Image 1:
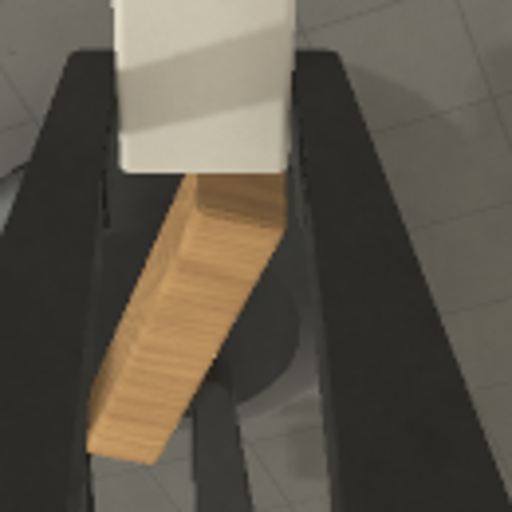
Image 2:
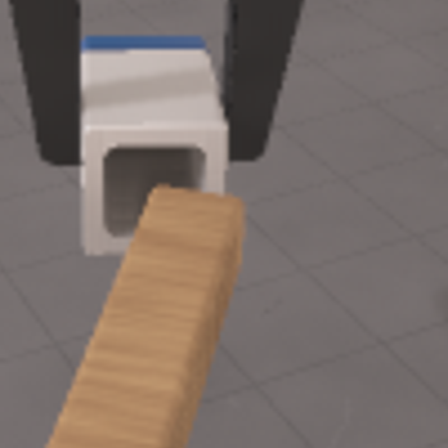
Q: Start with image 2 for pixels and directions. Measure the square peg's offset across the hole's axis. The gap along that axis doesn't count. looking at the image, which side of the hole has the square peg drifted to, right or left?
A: right
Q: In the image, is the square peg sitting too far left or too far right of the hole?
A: Right
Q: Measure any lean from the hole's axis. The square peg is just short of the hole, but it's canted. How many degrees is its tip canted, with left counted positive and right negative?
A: -18°
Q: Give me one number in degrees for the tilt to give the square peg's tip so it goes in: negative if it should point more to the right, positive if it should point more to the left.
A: +18°
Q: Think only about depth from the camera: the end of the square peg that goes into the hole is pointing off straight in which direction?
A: Toward the camera
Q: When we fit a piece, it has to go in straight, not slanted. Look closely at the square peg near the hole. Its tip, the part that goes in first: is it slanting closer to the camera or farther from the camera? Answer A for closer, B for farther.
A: A
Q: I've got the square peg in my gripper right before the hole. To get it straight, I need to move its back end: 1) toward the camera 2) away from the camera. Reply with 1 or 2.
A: 1
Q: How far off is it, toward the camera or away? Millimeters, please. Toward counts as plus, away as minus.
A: -1.4 mm
